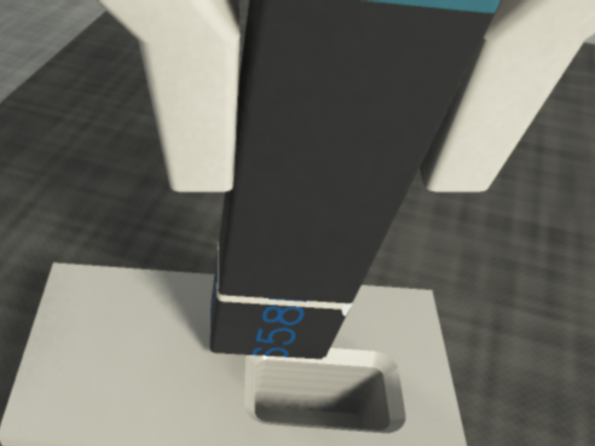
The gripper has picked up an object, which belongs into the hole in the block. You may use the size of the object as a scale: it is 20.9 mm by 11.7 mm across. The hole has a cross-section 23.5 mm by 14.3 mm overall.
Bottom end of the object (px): [267, 329]
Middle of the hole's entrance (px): [323, 386]
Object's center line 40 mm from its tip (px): [331, 111]
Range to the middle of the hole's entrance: 9.7 cm
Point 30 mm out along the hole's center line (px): [375, 234]
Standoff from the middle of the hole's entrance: 2.3 mm
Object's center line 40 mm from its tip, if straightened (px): [313, 81]
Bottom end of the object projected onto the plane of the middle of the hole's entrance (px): [265, 338]
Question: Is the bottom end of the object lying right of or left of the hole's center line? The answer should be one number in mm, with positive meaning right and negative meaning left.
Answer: -12.1
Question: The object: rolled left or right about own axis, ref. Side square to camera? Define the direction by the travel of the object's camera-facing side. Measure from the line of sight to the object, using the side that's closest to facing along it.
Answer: Right
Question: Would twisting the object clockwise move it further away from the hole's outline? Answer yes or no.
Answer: No
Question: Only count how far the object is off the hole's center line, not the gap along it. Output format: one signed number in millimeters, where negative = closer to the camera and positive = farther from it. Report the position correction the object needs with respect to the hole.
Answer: -8.0
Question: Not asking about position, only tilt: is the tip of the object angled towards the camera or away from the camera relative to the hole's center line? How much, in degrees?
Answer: Away, 8°
